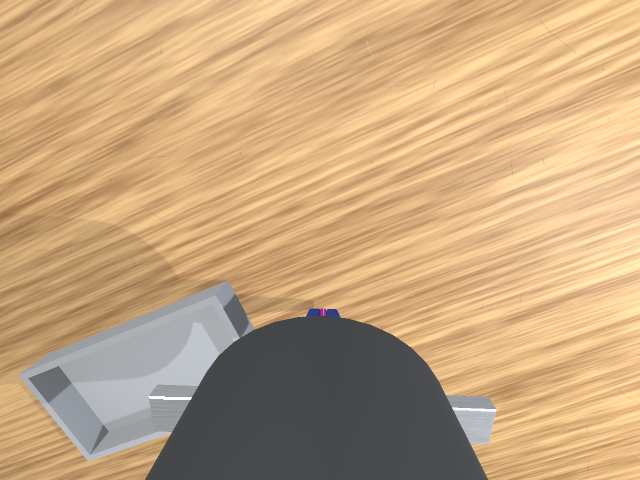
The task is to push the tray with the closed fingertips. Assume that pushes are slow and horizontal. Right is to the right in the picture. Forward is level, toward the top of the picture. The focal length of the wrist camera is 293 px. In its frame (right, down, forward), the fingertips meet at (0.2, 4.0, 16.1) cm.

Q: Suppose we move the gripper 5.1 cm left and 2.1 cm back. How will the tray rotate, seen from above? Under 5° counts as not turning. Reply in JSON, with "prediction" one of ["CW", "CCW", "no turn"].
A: {"prediction": "no turn"}

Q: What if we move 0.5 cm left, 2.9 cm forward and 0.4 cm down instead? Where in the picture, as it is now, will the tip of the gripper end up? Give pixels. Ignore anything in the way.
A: (313, 260)

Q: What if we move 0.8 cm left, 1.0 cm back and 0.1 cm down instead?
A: (308, 326)
